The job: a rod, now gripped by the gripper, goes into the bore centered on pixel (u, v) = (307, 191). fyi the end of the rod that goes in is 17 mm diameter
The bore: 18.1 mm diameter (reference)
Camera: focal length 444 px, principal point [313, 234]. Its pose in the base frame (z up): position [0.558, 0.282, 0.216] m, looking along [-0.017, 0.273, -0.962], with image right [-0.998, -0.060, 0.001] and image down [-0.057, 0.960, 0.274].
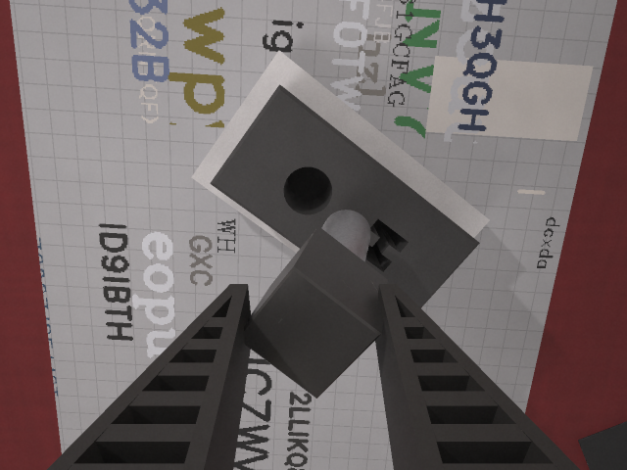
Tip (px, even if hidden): [347, 231]
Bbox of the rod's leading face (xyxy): [329, 213, 365, 248]
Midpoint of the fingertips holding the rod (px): [313, 309]
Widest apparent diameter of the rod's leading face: 36 px
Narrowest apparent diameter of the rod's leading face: 34 px
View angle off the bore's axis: 10.3 deg
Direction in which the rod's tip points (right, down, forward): [0.20, -0.32, 0.93]
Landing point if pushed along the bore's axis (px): [345, 223]
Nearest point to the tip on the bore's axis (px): [307, 196]
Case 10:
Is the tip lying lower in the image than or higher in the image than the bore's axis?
Lower
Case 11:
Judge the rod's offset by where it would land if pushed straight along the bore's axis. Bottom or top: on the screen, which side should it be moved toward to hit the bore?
top
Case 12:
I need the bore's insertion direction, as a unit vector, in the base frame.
[0.00, 0.00, -1.00]
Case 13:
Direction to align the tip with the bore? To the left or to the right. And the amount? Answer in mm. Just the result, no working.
14.1 mm left
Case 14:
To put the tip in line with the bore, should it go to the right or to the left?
Left
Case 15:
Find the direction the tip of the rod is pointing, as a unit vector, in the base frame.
[-0.19, -0.07, -0.98]
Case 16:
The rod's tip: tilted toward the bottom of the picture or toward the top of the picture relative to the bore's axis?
Up
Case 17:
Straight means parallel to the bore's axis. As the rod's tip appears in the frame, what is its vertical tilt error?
Tip tilted up
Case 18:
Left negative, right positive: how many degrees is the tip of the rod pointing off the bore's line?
11.4°
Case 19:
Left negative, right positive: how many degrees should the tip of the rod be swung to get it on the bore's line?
-11.4°
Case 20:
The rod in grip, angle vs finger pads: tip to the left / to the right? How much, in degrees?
11.3 deg right
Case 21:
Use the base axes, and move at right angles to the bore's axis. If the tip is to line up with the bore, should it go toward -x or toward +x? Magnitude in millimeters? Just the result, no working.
14.8 mm +x
